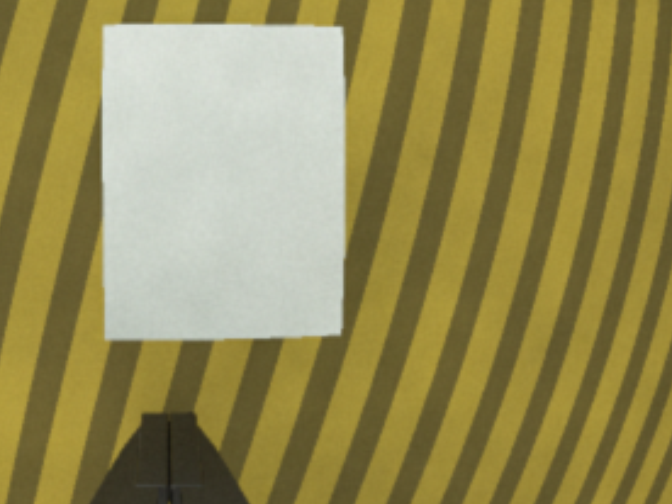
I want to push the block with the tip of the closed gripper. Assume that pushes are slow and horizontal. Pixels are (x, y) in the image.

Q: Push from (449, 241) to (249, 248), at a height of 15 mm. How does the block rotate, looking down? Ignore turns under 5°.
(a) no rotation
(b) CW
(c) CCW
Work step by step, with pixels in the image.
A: In the image, it goes mostly left.
The center of mass is at (213, 177). Projected to the push's height, it's at (209, 174).
The push's line passes below the center of mass.
Pushing left, below the center of mass, turns it clockwise.
Answer: b
